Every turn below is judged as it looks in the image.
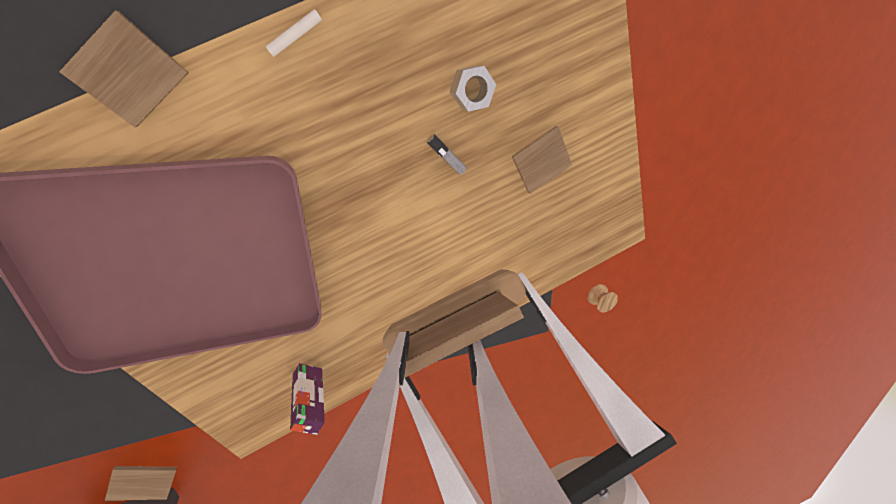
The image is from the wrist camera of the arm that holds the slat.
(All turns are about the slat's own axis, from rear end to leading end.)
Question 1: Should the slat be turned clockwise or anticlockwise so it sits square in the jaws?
clockwise
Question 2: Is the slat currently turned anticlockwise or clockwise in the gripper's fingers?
anticlockwise
